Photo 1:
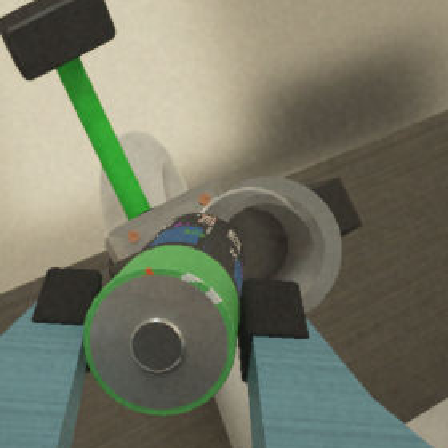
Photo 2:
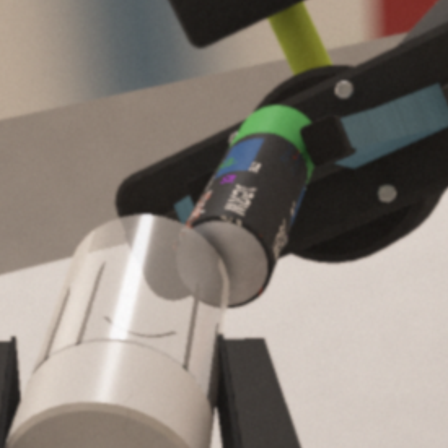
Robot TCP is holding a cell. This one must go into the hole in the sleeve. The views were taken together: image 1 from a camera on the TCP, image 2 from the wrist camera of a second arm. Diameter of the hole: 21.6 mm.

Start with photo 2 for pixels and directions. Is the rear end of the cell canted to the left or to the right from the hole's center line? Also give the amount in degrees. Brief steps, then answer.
Leading end at (221, 264)
50 mm back along its center line: (264, 173)
If it were straight, that would be at (235, 158)
The difference has a component of 31.6 px to the right
At about 4.16 px/mm, that's 31.6 / 4.16 = 7.6 mm
Its rear end leans asin(7.6 / 50) = 9° that way, so its leading end points to the left
Final answer: right, 9°
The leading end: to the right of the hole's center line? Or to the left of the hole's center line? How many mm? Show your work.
Leading end at (221, 264), hole at (148, 286)
Gap along the axis ≈ 1.6 mm
Pushed straight in, it lands at (220, 268)
Its miss has a component of 67.8 px to the right
Scale that way ≈ 4.91 px/mm
Offset = 67.8 / 4.91 = 13.8 mm
Final answer: right, 13.8 mm
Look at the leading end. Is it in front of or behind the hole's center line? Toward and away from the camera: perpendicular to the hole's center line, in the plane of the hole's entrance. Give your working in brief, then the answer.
Leading end at (221, 264), hole at (148, 286)
Gap along the axis ≈ 1.6 mm
Pushed straight in, it lands at (220, 268)
Its miss has a component of 30.9 px toward the viewer
Scale that way ≈ 4.17 px/mm
Offset = 30.9 / 4.17 = 7.4 mm
Final answer: in front
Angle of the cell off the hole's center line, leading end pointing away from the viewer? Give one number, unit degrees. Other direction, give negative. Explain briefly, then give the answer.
Leading end at (221, 264)
50 mm back along its center line: (264, 173)
If it were straight, that would be at (235, 158)
The difference has a component of 8.3 px away from the viewer
At about 3.81 px/mm, that's 8.3 / 3.81 = 2.2 mm
Its rear end leans asin(2.2 / 50) = 3° that way, so its leading end points toward the viewer
Final answer: -3
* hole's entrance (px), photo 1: (266, 251)
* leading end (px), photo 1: (197, 259)
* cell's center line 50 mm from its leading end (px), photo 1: (173, 310)
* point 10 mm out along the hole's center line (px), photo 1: (272, 252)
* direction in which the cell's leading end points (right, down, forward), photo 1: [0.16, -0.22, 0.96]
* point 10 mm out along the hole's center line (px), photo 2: (154, 262)
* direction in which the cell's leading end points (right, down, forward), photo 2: [-0.28, 0.50, -0.82]
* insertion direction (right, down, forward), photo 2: [-0.13, 0.57, -0.81]
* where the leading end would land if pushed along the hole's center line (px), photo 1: (197, 259)
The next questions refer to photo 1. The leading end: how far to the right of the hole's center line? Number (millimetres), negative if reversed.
-15.6
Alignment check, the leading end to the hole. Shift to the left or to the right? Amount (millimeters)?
right, 15.6 mm
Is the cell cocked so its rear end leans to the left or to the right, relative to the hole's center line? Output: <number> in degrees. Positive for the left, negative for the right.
+6
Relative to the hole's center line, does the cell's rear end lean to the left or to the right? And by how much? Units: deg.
left, 6°
